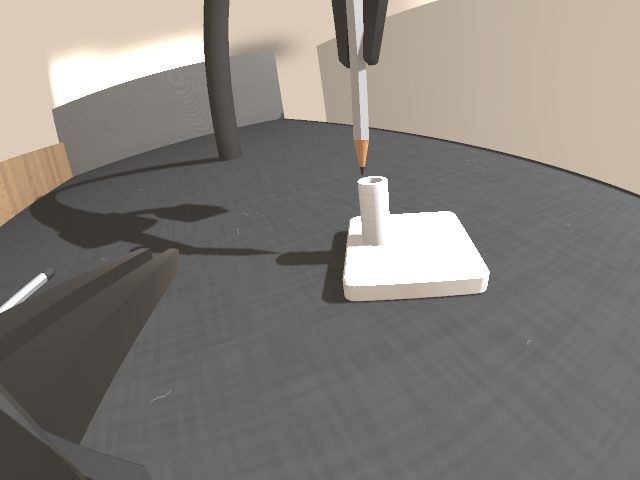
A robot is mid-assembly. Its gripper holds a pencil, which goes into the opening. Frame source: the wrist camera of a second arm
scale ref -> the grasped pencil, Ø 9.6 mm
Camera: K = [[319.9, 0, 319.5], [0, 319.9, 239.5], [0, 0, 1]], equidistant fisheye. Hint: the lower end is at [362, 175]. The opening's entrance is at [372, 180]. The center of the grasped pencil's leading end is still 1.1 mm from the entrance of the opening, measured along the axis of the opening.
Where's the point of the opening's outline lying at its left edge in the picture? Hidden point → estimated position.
[363, 181]
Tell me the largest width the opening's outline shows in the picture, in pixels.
19
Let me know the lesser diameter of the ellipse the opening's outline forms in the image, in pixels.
5
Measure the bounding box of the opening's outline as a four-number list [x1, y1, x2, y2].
[363, 177, 381, 183]
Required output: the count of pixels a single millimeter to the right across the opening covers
1.9
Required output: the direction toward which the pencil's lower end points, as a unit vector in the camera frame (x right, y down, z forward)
[0.05, 0.93, 0.36]
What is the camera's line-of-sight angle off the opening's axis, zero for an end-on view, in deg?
73.2
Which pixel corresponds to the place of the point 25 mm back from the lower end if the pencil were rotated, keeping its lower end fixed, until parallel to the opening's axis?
[357, 130]
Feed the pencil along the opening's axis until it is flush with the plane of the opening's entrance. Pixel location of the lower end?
[362, 177]
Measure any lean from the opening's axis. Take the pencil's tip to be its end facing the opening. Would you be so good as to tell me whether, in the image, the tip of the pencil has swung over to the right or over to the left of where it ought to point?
It has swung 3.7° over to the left.
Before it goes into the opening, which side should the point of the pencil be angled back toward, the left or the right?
It should be angled back toward the right.
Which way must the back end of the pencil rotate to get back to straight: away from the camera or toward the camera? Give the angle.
Toward the camera, 6.2°
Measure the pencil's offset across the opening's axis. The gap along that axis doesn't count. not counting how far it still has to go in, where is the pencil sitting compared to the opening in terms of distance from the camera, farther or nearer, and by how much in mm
farther, 7.4 mm
